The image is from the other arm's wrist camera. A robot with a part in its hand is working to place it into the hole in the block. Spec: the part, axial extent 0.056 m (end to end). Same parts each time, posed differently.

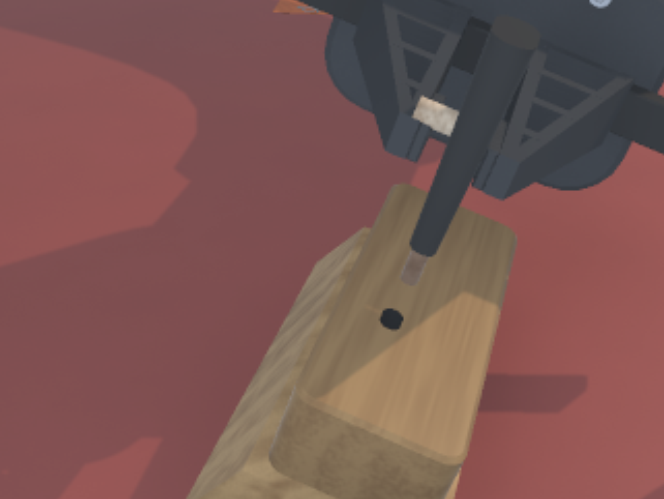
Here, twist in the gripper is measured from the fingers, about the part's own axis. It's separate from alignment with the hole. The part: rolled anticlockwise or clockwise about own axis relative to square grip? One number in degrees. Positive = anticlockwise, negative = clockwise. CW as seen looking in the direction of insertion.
0
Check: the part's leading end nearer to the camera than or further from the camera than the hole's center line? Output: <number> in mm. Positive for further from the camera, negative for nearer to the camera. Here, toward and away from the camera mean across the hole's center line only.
0.0
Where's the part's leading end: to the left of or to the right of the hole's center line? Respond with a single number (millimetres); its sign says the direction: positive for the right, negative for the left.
0.0
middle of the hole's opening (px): [391, 319]
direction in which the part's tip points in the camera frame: [-0.33, 0.82, 0.46]

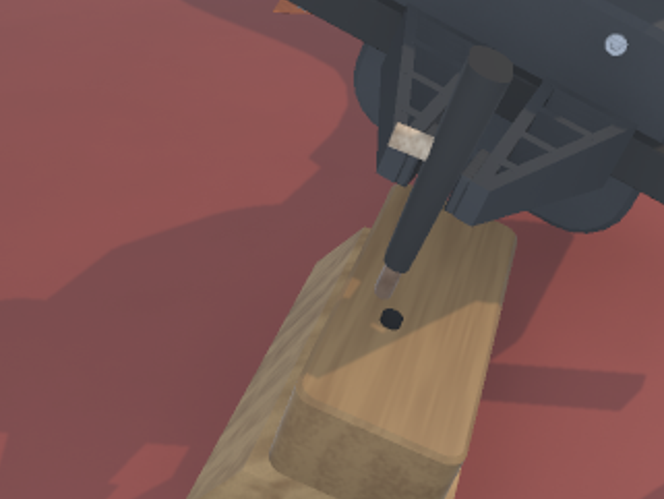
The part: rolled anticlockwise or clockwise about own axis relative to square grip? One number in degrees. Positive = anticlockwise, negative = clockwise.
14
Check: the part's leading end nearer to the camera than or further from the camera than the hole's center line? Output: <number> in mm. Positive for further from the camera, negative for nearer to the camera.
4.4
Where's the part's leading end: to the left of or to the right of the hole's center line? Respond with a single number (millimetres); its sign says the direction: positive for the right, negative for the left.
-4.0
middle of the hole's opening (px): [391, 319]
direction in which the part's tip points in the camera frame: [-0.36, 0.80, 0.48]

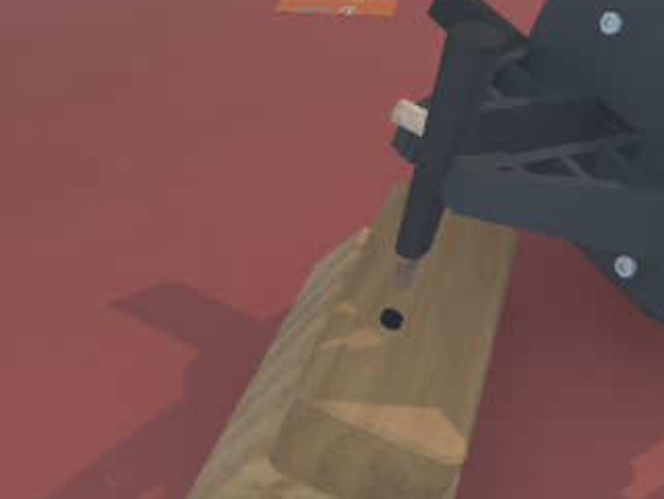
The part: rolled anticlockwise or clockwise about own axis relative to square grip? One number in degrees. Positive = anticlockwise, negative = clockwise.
20
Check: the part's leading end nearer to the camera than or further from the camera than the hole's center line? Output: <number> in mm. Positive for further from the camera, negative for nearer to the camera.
2.9
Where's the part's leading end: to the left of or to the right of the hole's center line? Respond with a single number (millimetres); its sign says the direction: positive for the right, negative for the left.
-0.9
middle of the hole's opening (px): [391, 319]
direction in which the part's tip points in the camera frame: [-0.24, 0.86, 0.45]

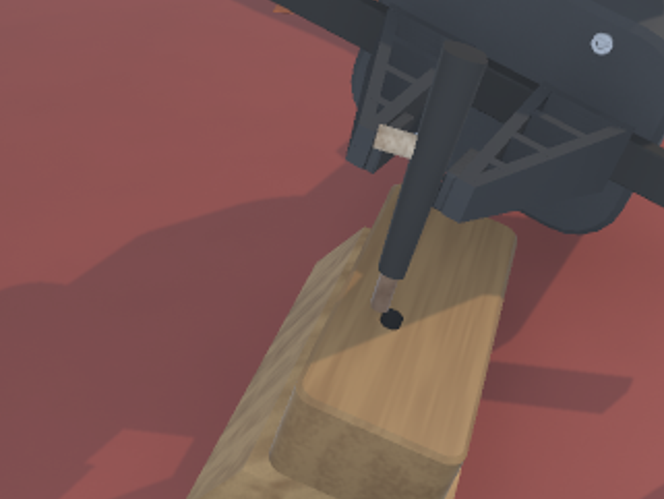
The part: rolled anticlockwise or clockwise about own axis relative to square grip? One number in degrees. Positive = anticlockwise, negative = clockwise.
20
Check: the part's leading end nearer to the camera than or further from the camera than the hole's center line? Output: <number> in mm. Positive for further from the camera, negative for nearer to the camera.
1.6
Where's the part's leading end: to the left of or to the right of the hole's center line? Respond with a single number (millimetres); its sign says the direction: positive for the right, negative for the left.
-3.4
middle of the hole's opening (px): [391, 319]
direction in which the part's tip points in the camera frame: [-0.30, 0.91, 0.30]

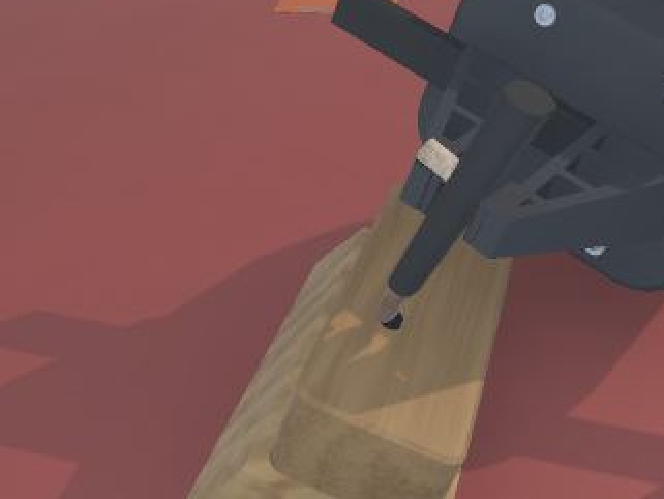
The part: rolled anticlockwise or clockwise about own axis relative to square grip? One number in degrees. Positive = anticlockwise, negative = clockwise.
1
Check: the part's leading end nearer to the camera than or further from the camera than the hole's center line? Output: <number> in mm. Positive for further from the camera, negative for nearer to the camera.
-3.3
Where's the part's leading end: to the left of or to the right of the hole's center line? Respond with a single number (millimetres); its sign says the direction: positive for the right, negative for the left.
-1.8
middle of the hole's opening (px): [391, 319]
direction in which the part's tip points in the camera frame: [-0.46, 0.76, 0.46]
